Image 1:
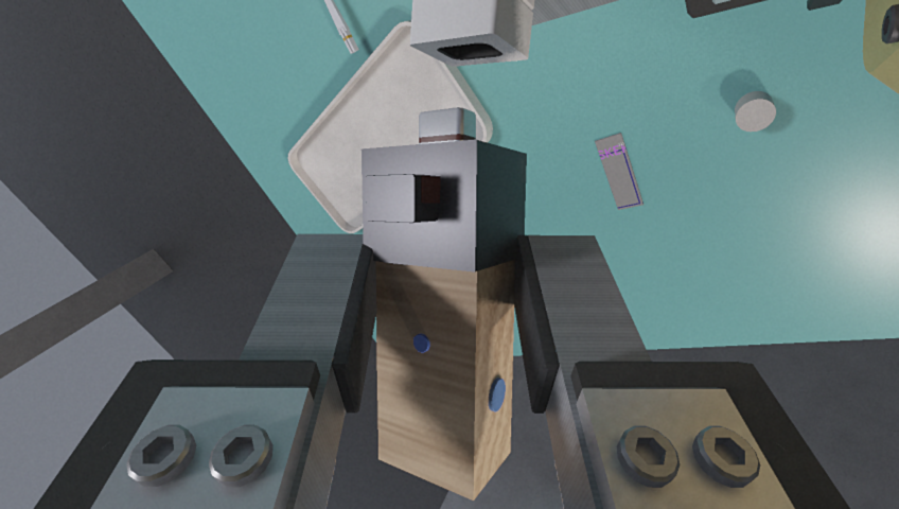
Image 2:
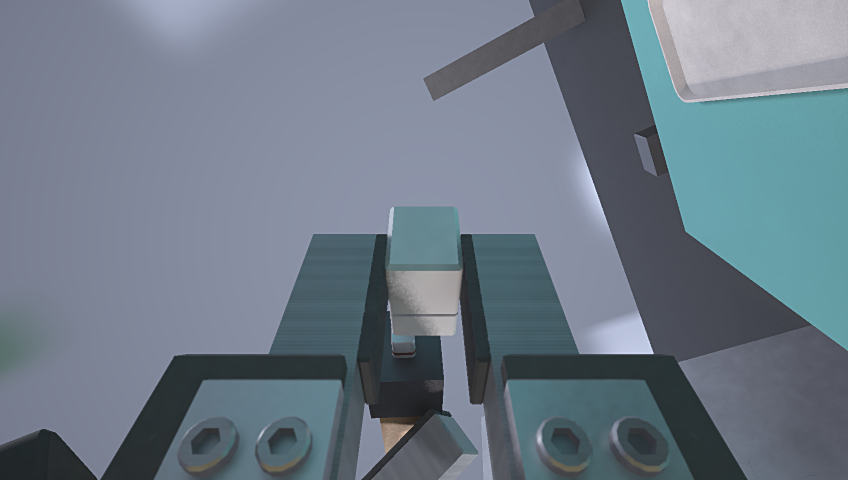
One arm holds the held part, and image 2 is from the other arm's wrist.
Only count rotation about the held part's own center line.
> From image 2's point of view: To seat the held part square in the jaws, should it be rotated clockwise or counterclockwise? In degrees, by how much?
32° counterclockwise
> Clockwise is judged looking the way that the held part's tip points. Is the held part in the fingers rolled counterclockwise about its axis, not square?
Yes
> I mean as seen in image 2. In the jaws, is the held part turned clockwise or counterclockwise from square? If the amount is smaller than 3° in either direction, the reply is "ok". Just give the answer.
Clockwise
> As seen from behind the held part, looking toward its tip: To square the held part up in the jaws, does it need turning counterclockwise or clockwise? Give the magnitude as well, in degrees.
32° clockwise
